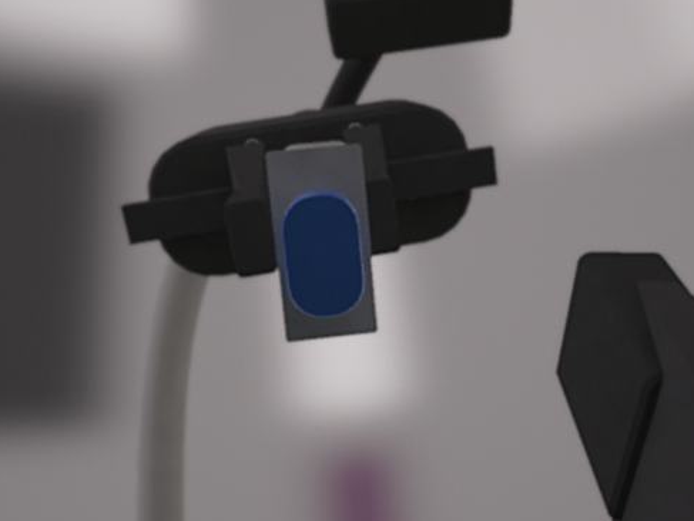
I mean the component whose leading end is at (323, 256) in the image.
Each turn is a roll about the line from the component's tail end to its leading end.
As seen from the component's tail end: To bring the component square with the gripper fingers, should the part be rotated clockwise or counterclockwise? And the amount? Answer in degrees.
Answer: 3.8 deg clockwise

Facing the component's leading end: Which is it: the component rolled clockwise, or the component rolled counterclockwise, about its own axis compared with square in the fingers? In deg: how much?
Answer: 3.8 deg clockwise

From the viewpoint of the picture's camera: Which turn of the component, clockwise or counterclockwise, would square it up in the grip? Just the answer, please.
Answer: counterclockwise

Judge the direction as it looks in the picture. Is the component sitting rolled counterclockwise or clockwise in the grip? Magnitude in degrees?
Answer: 3.8 deg clockwise
